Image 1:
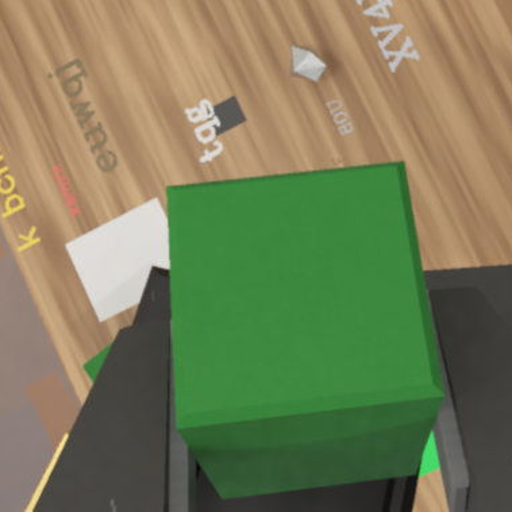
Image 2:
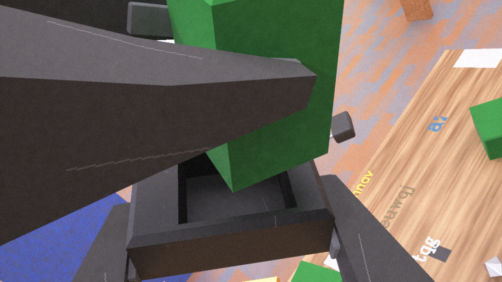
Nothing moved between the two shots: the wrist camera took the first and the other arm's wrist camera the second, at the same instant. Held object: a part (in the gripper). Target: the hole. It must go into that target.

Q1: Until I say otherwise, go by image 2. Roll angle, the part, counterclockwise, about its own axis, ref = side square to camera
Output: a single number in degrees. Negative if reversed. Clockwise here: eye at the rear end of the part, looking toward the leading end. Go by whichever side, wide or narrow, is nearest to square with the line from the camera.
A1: +26.5
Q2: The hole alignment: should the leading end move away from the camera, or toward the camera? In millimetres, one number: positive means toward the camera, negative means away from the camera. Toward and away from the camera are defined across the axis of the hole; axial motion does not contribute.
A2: +1
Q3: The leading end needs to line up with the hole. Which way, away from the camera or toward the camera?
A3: toward
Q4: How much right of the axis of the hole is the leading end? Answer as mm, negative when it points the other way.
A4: +8
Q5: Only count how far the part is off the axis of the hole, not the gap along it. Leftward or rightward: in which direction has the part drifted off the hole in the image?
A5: Rightward
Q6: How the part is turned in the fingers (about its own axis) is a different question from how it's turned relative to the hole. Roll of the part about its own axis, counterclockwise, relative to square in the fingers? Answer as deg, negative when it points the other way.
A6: 0.0
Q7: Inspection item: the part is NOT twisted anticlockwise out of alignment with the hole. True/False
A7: False
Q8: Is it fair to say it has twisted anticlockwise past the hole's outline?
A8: Yes
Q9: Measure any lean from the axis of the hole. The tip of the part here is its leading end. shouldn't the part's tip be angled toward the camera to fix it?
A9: no
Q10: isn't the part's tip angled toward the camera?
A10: yes
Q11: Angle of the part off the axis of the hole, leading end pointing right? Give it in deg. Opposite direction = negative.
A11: +0.3
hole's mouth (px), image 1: [296, 455]
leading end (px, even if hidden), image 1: [309, 392]
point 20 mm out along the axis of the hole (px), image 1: [298, 429]
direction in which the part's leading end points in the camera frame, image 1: [-0.01, 0.47, 0.88]
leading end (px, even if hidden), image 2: [256, 144]
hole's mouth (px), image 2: [232, 171]
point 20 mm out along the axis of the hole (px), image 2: [226, 121]
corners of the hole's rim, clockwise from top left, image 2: [177, 142], [274, 130], [297, 207], [178, 224]
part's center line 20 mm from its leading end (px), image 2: [253, 85]
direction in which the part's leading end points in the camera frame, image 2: [0.05, 0.77, 0.64]
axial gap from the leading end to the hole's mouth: 10 mm
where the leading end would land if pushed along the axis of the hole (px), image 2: [257, 168]
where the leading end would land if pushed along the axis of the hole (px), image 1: [307, 407]
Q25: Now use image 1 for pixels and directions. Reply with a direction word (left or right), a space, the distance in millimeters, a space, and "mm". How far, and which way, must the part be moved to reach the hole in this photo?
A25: left 2 mm
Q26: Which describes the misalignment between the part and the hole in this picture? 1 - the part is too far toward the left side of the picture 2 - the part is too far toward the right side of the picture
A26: 2
